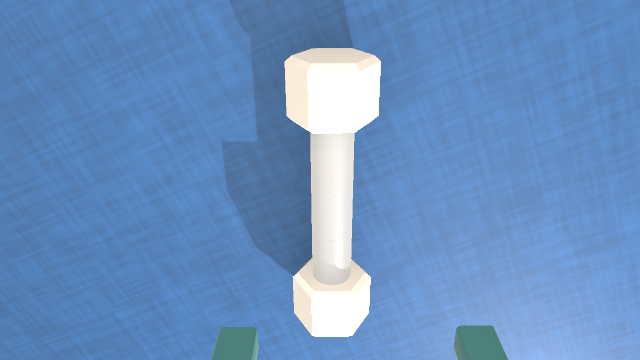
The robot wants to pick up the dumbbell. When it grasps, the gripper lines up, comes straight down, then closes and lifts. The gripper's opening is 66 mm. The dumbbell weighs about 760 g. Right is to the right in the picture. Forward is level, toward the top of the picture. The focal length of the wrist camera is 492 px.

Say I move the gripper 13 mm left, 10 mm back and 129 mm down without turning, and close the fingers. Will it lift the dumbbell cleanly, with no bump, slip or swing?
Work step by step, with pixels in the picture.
Open fingertips: [263, 189] and [376, 188]
Their height above the table: 19 mm
Way in: clear.
The fingers overlap it by 14 mm from their tips.
Width at the pads: 23 mm
Once gripped, the pads press on it head-on.
Weight: about 760 g
Center of mass: [332, 202], 8 mm horizontally from the middle of where it's gripped
The pads can hold that.
Answer: Yes.
